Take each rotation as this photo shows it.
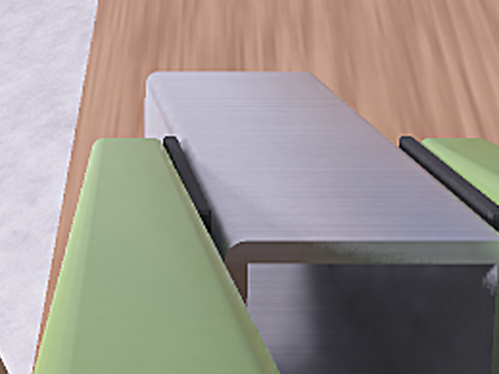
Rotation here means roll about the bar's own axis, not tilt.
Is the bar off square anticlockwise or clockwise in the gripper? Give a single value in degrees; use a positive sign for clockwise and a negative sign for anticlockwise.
0
